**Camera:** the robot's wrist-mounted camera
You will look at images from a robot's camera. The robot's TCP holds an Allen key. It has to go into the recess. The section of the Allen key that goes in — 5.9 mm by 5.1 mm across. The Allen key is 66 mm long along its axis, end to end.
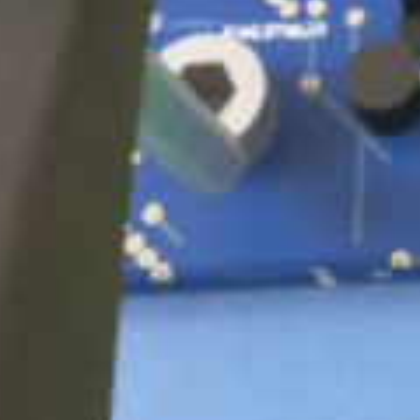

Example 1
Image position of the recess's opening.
(200, 91)

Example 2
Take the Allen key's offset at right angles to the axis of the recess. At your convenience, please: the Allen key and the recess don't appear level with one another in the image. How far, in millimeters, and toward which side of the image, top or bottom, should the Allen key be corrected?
Toward the top, 7 mm

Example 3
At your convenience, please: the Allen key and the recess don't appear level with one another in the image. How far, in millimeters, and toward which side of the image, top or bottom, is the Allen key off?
Toward the bottom, 7 mm

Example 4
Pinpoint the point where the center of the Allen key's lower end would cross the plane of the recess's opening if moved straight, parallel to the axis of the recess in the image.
(220, 170)

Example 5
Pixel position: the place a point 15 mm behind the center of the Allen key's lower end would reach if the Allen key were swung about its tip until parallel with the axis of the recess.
(176, 108)

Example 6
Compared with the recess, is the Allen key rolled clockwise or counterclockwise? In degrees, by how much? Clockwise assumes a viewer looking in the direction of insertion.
Clockwise, 3°

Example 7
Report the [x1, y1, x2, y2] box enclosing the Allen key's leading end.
[185, 137, 248, 194]

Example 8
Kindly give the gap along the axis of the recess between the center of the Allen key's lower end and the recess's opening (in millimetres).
1 mm

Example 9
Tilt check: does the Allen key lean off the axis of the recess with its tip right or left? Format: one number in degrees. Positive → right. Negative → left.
4

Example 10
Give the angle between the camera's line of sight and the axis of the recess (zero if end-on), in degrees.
25°

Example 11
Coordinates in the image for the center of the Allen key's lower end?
(216, 165)

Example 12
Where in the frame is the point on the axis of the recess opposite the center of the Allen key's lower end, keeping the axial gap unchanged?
(197, 86)
